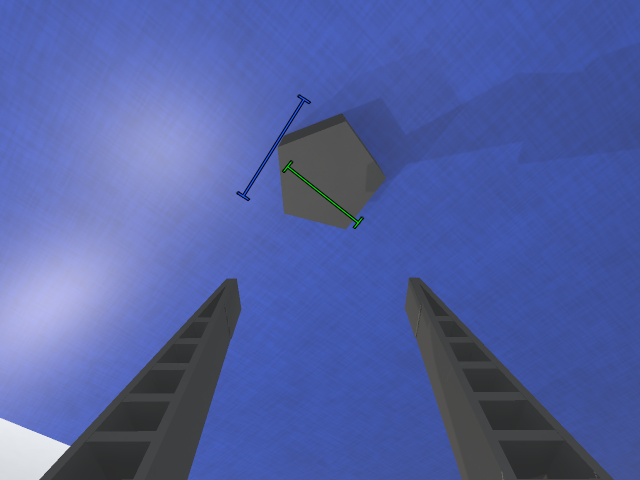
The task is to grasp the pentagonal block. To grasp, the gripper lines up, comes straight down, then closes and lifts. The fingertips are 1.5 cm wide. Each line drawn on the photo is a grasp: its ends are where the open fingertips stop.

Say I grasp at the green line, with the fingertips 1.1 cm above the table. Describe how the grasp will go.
A finger hits the pentagonal block on the way in.
